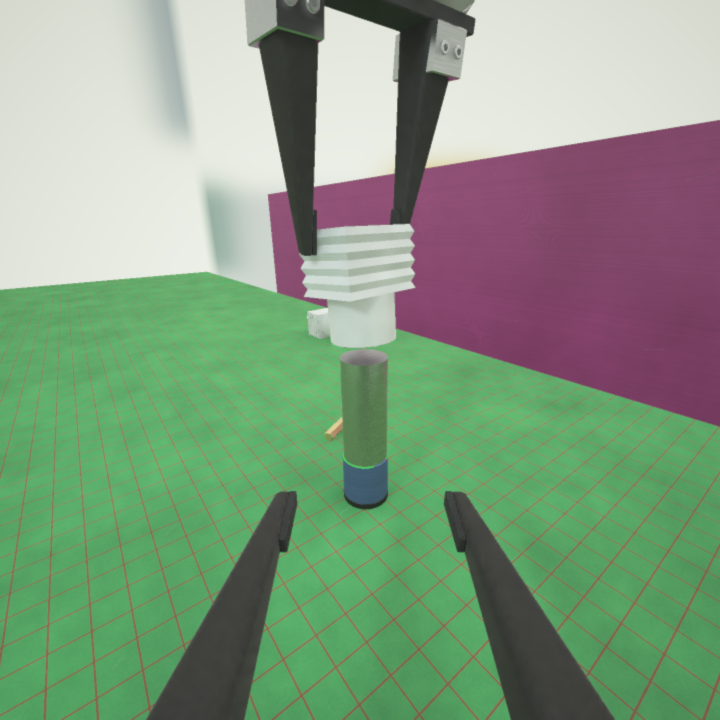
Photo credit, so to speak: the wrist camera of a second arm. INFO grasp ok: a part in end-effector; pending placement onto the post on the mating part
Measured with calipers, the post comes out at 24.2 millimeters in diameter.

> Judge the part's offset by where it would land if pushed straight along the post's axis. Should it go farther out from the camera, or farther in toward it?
Farther in toward the camera, 8 mm.
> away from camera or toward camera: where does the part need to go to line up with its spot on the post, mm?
toward camera, 8 mm
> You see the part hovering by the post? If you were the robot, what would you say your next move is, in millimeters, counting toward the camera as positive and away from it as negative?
+8 mm
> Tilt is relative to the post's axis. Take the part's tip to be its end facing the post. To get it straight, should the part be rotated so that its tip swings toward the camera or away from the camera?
Away from the camera
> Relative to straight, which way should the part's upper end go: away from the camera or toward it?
Its upper end should go toward the camera.
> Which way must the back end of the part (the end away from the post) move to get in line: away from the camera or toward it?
Toward it
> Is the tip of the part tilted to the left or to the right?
The tip is tilted to the right.
